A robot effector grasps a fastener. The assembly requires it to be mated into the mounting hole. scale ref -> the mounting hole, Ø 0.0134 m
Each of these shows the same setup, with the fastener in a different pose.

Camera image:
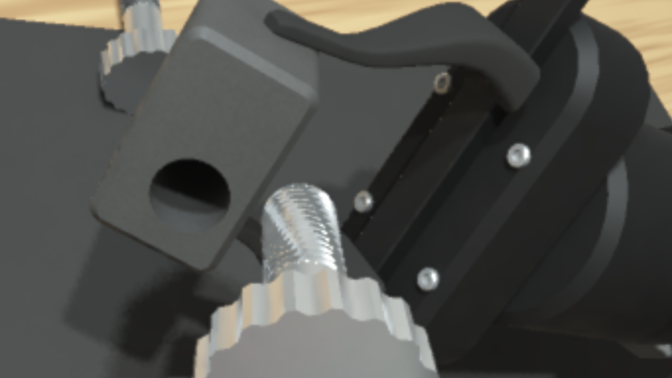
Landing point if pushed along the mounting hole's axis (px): (299, 196)

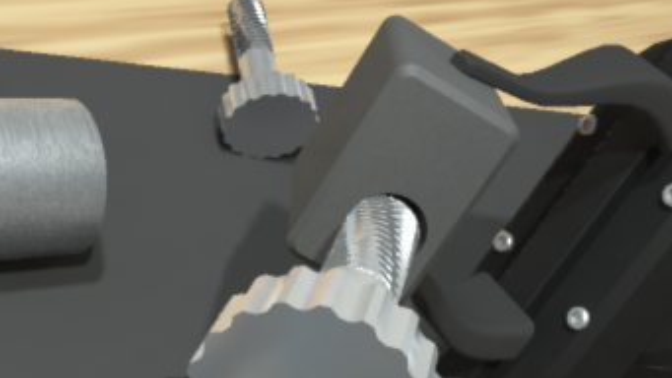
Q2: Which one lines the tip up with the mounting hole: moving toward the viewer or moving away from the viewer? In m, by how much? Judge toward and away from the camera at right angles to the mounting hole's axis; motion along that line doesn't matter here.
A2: Away, 0.0043 m
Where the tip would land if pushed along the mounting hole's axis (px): (380, 207)

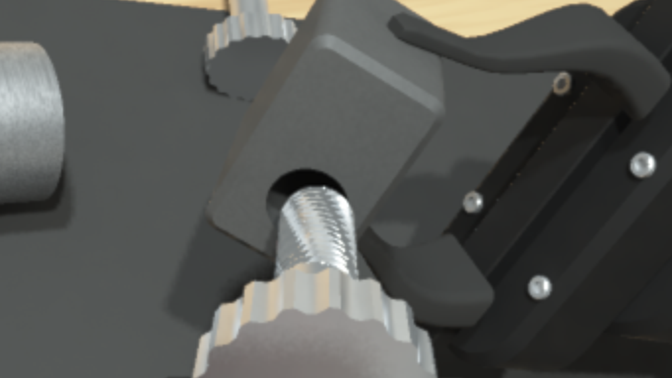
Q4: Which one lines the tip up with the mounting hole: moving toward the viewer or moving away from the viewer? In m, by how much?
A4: Toward, 0.0004 m
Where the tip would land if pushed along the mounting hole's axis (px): (318, 210)
